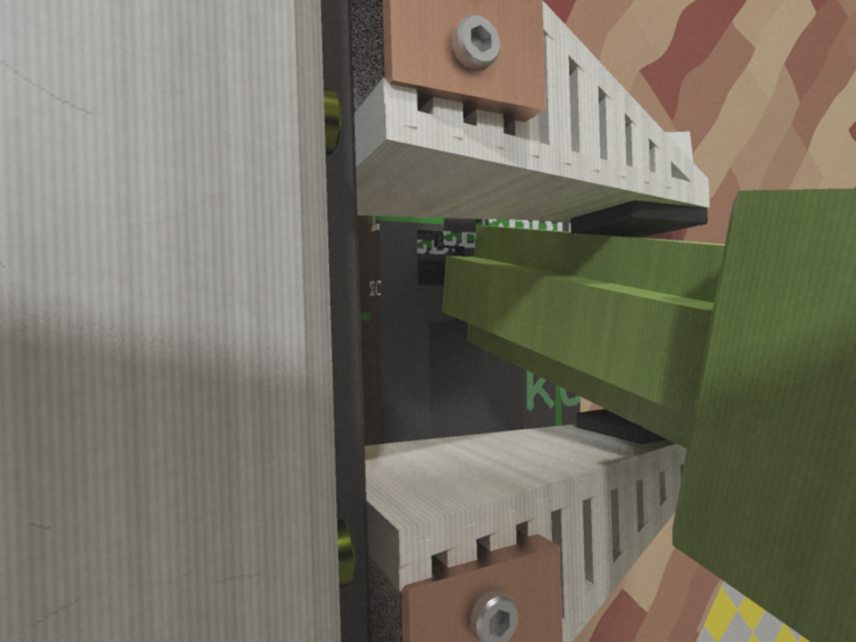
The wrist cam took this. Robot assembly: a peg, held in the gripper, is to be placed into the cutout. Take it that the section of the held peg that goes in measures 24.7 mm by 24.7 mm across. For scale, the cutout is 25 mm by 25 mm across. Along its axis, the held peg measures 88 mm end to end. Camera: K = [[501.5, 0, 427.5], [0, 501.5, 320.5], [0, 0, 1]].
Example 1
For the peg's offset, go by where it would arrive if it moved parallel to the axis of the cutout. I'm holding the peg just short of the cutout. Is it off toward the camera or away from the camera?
It's off away from the camera.

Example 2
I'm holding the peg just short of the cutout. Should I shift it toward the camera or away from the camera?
I should shift it toward the camera.

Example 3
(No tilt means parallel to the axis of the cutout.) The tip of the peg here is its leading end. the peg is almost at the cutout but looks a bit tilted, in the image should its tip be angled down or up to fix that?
its tip should be angled down.

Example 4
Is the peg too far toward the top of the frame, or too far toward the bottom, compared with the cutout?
Too far toward the bottom

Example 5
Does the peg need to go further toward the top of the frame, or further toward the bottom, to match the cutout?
Further toward the top
